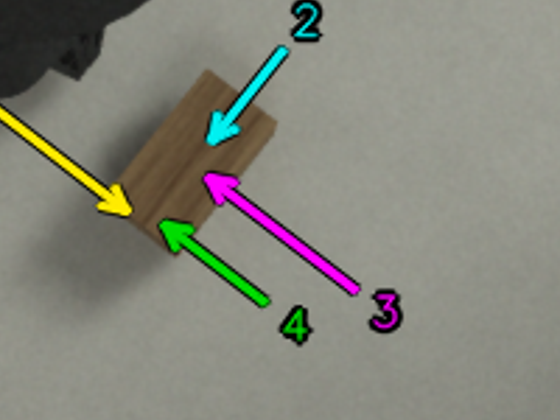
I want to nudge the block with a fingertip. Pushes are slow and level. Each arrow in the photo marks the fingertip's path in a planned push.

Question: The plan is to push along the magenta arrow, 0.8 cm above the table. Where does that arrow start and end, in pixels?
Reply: From (354, 289) to (209, 177)

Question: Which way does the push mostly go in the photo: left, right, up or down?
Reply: left

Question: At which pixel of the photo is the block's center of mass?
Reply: (191, 164)

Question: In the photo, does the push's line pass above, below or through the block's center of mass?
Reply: Through it

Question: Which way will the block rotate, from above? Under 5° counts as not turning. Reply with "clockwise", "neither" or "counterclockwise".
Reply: neither
